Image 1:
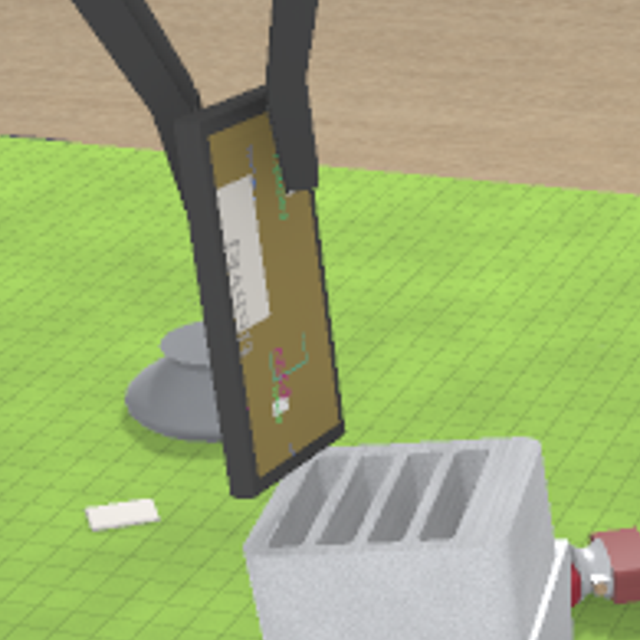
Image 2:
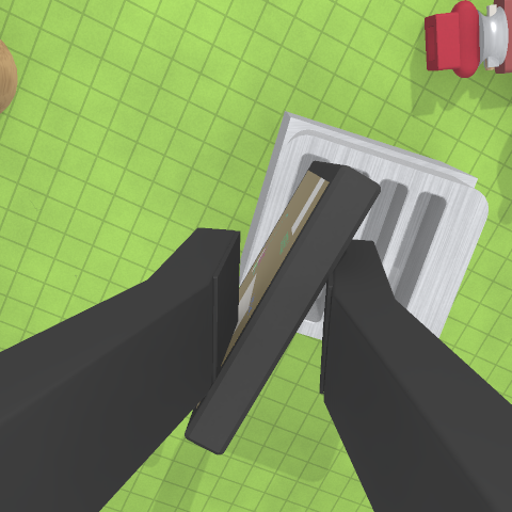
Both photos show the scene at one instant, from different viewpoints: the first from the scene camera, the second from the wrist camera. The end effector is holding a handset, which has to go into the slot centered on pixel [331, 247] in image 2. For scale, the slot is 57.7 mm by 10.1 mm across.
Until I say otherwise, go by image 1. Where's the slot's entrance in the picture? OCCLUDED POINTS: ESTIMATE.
[356, 497]
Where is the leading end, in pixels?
[290, 466]
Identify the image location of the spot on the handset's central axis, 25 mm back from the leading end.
[278, 380]
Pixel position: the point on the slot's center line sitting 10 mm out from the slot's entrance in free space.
[350, 464]
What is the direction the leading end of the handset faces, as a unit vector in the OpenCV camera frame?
[0.08, 0.90, 0.42]
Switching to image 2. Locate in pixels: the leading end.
[281, 237]
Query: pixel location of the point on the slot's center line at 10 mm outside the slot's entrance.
[331, 254]
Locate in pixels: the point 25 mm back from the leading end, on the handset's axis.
[281, 248]
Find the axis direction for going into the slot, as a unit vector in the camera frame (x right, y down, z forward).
[0.00, -0.25, 0.97]
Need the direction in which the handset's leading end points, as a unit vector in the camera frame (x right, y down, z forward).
[-0.05, -0.16, 0.99]
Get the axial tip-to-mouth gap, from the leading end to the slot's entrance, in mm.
10
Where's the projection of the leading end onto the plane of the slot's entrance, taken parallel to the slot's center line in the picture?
[283, 230]
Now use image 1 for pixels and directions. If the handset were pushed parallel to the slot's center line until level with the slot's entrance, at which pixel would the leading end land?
[297, 499]
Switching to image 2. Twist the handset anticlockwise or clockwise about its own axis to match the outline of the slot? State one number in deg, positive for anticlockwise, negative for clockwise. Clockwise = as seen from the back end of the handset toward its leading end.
13
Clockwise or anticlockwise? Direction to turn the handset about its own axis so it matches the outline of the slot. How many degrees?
13° anticlockwise
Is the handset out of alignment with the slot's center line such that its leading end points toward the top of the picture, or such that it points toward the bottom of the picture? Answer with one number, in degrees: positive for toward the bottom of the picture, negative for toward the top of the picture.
5
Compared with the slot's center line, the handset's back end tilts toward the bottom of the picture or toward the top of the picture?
up
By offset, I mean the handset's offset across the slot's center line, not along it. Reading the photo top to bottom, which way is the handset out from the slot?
Toward the top
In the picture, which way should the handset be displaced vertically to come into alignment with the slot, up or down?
Down
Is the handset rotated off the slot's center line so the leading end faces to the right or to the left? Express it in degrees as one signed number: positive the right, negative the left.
-3
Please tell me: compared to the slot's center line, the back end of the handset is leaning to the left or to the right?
right
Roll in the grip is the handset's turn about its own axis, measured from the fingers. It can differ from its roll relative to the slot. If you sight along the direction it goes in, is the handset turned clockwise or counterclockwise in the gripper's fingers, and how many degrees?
Clockwise, 26 degrees
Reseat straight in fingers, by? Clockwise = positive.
-26°
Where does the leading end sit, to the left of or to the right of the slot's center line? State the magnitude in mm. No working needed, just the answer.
17 mm left
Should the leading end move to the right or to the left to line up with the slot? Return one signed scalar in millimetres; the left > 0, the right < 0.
-17
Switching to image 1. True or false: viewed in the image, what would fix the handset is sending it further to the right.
True
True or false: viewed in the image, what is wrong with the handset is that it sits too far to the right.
False
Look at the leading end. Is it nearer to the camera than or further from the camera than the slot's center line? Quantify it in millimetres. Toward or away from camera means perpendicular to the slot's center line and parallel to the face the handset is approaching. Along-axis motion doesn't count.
6 mm further
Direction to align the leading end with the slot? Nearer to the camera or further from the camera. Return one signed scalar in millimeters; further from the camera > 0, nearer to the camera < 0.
-6
